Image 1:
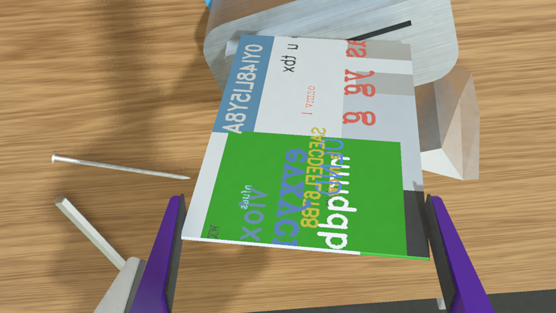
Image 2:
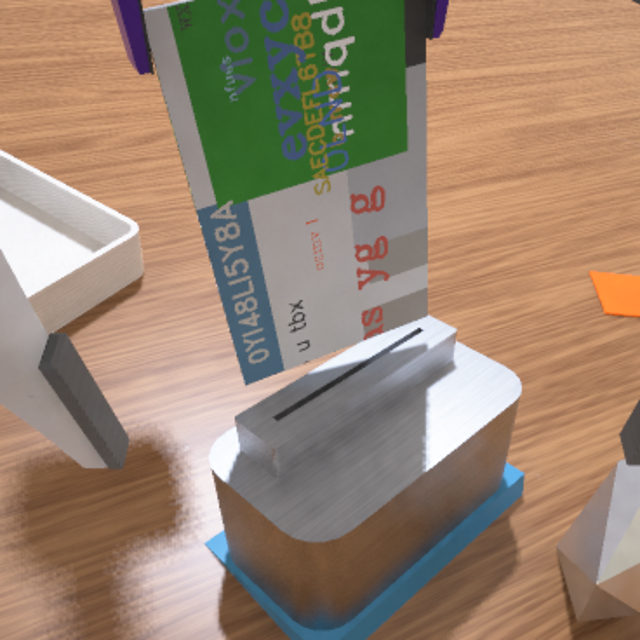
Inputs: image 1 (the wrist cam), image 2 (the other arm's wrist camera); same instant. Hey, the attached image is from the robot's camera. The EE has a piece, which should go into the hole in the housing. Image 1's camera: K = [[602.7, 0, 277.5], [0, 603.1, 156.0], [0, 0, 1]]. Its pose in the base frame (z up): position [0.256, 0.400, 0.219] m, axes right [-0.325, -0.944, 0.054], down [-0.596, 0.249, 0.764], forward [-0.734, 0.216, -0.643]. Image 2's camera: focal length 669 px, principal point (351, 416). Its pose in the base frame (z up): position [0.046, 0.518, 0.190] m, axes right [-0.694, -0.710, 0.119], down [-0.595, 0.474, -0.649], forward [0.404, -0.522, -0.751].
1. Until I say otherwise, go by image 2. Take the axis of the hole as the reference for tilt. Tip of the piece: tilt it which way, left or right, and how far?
5° to the left
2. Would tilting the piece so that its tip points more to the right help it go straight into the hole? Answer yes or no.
no
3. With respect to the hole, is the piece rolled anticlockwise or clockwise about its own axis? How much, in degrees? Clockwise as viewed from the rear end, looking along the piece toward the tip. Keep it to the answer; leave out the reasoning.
19 degrees clockwise
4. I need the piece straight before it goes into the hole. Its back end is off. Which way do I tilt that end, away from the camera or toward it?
Away from the camera.
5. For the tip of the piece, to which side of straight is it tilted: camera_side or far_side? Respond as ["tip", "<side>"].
["tip", "far_side"]
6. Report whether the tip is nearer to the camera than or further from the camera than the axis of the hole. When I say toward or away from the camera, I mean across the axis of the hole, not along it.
further
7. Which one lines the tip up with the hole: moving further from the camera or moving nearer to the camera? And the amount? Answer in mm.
4 mm nearer
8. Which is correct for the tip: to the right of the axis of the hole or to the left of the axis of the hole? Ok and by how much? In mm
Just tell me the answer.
4 mm left
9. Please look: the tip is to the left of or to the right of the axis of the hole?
left
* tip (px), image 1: (324, 39)
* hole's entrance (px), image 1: (328, 47)
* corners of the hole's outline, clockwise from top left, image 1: (251, 67), (409, 20), (410, 25), (253, 72)
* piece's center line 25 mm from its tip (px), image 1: (319, 85)
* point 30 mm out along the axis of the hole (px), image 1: (334, 99)
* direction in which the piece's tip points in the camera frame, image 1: [0.11, -0.67, 0.74]
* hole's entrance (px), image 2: (354, 370)
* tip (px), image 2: (339, 349)
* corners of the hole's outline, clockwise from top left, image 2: (273, 416), (418, 327), (423, 330), (278, 420)
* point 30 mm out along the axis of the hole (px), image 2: (353, 270)
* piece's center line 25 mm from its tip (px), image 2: (329, 270)
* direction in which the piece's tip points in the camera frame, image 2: [0.09, 0.69, 0.72]
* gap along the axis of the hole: 4 mm
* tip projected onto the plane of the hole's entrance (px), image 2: (339, 361)
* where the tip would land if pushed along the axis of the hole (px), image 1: (323, 33)
